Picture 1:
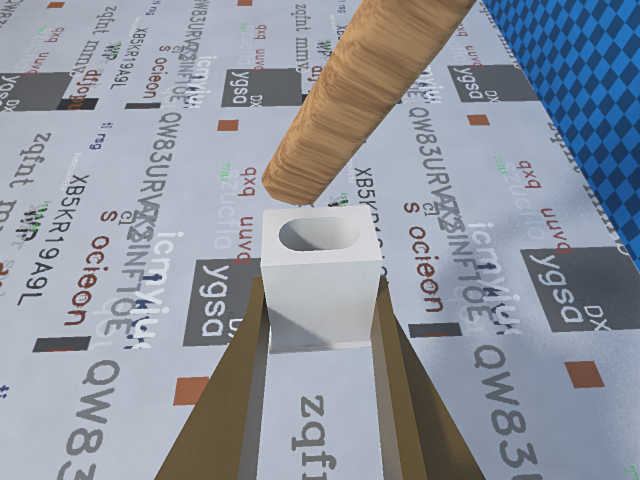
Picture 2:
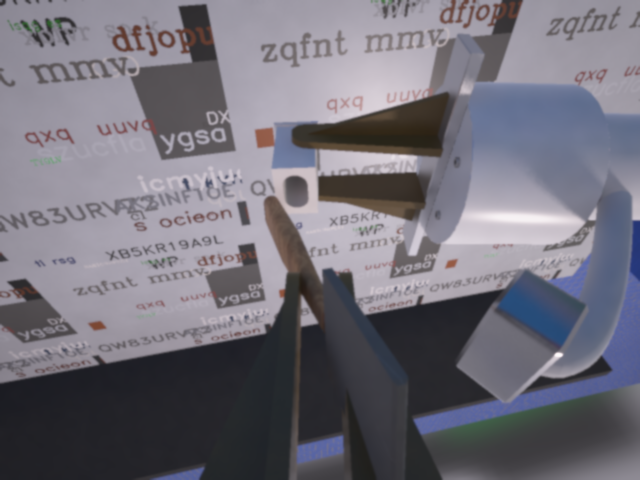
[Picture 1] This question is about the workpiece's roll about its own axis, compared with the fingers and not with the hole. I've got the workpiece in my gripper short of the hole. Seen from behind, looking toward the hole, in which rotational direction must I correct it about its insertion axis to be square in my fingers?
Clockwise

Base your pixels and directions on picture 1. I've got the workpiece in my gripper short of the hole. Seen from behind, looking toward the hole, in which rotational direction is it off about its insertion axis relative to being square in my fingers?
Counter-clockwise

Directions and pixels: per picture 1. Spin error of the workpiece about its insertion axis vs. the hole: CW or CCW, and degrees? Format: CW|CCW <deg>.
CW 3

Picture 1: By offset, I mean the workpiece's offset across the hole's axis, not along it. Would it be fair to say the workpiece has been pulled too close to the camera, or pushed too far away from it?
pushed

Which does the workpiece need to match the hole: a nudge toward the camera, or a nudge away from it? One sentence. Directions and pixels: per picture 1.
It needs a nudge toward the camera.

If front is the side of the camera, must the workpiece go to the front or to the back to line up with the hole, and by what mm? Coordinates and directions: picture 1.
To the front, 13 mm.

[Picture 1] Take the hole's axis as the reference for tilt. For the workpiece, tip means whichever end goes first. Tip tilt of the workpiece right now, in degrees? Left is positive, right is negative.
+26°

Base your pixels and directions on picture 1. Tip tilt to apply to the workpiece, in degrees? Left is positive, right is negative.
-26°

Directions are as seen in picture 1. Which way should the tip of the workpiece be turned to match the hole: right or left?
Right

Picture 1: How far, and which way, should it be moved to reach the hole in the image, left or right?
9 mm right

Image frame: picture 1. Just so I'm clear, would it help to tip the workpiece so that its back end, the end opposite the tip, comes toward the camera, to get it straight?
No

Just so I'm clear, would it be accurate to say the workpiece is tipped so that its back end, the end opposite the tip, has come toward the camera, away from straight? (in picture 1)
Yes

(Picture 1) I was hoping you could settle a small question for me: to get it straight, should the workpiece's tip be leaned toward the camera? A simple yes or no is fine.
Yes
